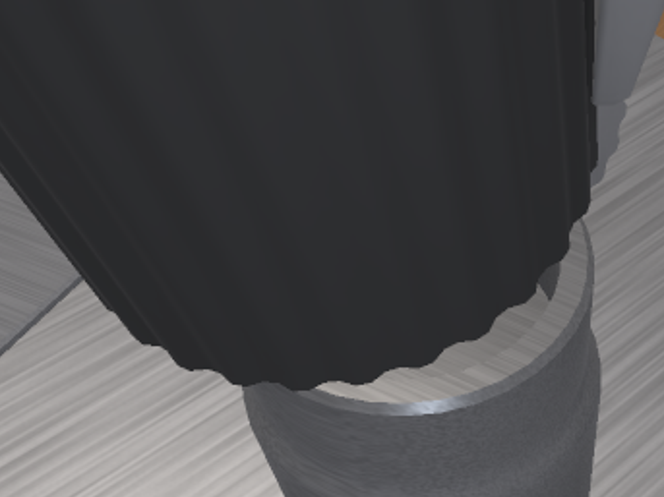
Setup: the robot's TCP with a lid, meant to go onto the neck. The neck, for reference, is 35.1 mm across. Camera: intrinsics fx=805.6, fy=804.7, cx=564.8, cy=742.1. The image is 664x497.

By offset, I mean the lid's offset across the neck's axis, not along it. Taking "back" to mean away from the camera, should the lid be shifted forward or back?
back
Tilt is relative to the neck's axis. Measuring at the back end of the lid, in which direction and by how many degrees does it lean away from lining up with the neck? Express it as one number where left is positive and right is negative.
+6.3°
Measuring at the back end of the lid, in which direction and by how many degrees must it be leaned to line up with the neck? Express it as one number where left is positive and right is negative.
-6.3°
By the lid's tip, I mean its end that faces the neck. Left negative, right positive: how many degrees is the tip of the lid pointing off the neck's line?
6.3°
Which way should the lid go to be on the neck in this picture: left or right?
right
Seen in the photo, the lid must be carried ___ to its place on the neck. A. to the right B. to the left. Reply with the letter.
A
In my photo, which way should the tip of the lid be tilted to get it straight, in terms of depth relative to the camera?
Toward the camera
